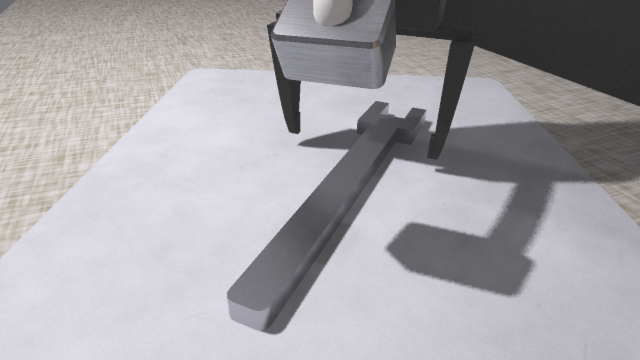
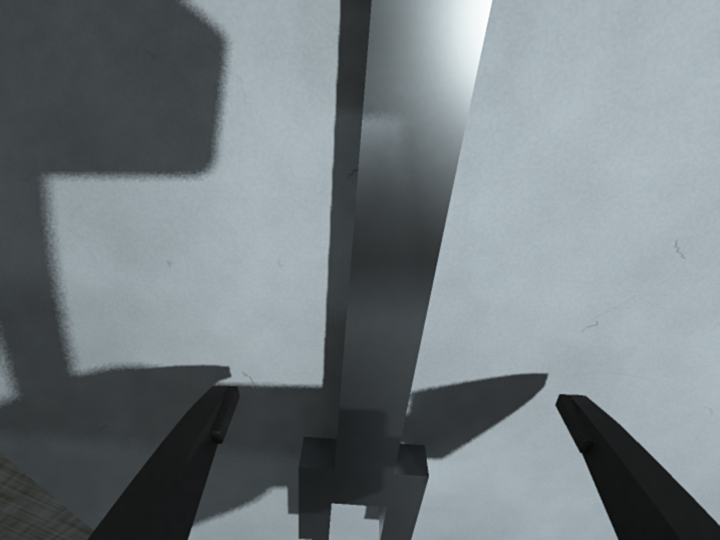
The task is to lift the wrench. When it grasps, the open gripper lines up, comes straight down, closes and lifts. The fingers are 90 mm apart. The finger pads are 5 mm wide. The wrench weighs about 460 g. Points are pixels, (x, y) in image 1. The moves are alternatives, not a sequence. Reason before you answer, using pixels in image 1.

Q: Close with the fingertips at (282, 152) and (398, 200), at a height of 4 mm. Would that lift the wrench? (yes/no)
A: Way in: clear.
The fingers overlap it by 8 mm from their tips.
Width at the pads: 19 mm
Once gripped, the pads press on it about 10° from head-on.
Weight: about 460 g
Center of mass: (355, 169), 10 mm horizontally from the middle of where it's gripped
The pads can hold that.
Answer: yes

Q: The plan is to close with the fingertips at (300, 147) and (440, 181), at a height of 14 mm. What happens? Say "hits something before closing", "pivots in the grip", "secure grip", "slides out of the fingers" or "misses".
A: Way in: clear.
Between the pads: nothing. They close 3 mm short of it.
Answer: misses

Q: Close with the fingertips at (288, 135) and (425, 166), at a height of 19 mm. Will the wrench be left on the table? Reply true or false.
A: Way in: clear.
Between the pads: nothing. They close 8 mm short of it.
Answer: true

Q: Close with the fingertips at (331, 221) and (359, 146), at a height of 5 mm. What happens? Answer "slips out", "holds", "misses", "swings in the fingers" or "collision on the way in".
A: Way in: a finger hits the wrench at (360, 137).
Answer: collision on the way in
